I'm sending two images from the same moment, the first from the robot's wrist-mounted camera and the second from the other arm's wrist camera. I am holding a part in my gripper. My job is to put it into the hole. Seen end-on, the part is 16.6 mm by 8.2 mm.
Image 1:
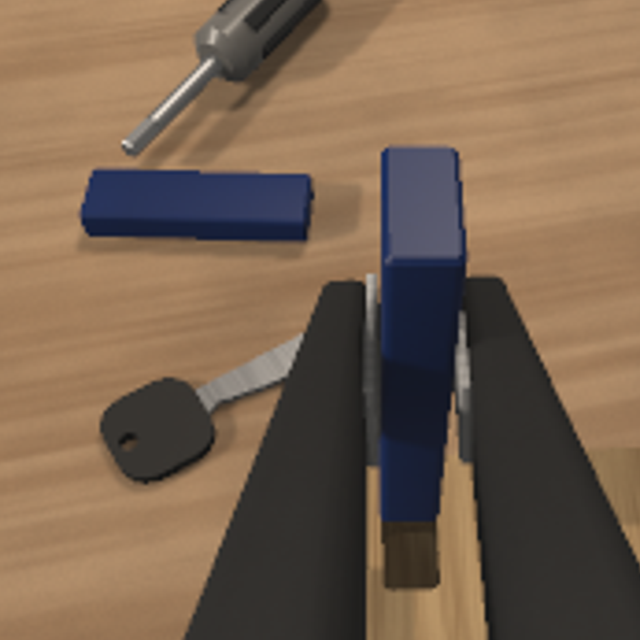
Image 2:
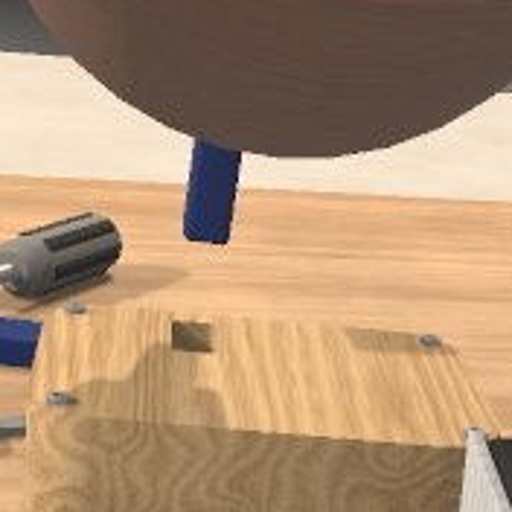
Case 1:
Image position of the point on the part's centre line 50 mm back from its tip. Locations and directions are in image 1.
[421, 232]

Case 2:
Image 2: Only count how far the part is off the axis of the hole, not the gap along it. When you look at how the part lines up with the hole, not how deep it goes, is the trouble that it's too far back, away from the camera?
Yes

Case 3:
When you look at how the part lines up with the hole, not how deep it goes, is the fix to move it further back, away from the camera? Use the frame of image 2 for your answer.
No

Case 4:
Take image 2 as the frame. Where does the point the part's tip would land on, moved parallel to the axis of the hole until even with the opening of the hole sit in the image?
[194, 333]

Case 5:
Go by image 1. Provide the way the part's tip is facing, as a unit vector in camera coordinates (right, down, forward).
[-0.06, 0.60, 0.80]

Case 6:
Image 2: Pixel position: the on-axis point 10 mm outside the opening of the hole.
[199, 285]

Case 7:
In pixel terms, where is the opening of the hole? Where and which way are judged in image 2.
[194, 336]

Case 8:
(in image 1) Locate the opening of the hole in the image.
[410, 537]

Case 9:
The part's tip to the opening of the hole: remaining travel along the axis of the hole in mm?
19.5 mm

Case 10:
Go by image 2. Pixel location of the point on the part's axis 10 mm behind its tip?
[212, 179]

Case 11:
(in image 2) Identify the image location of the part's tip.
[204, 233]

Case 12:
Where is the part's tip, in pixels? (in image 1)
[408, 471]

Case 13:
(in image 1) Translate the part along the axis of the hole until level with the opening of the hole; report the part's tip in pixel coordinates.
[410, 526]

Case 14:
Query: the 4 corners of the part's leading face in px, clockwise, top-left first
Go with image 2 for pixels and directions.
[186, 222], [221, 227], [224, 245], [187, 240]

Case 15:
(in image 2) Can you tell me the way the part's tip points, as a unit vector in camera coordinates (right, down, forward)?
[-0.14, 0.90, 0.40]

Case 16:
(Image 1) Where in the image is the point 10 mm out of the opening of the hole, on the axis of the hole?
[409, 510]

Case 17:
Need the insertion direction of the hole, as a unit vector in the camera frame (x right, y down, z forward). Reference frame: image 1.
[-0.02, 0.56, 0.83]

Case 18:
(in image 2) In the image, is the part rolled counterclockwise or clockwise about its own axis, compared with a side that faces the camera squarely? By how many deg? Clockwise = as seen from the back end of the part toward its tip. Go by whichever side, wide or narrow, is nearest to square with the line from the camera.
Counterclockwise, 3°

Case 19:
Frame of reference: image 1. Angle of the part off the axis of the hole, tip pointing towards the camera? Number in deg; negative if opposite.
3

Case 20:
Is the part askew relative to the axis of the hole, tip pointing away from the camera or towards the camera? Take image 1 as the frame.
Towards
